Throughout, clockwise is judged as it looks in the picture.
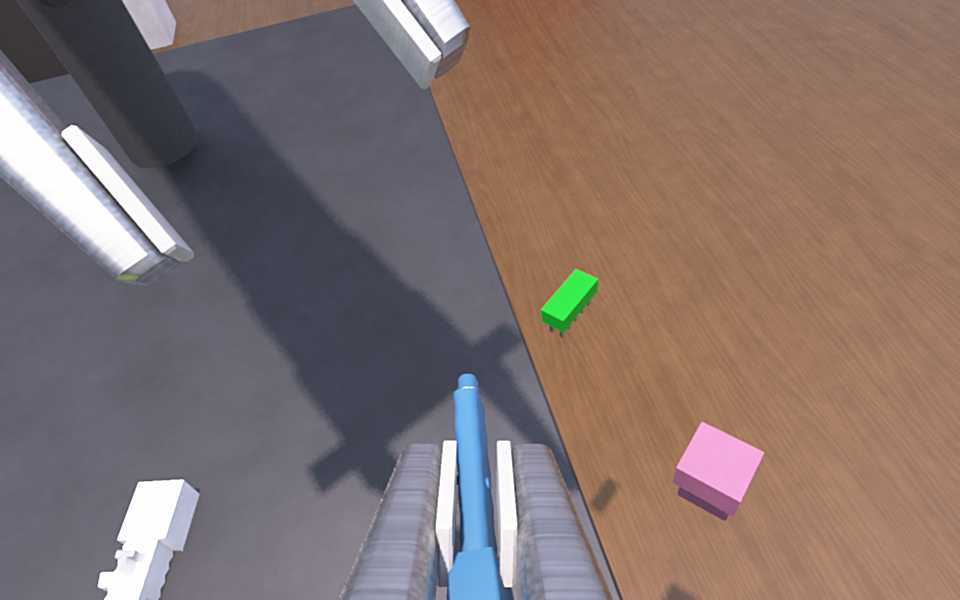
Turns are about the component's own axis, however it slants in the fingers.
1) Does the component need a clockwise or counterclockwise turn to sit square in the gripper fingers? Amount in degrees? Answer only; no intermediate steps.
Clockwise, 16°
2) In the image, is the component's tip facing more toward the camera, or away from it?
Away
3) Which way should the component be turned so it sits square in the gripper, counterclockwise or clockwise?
Clockwise
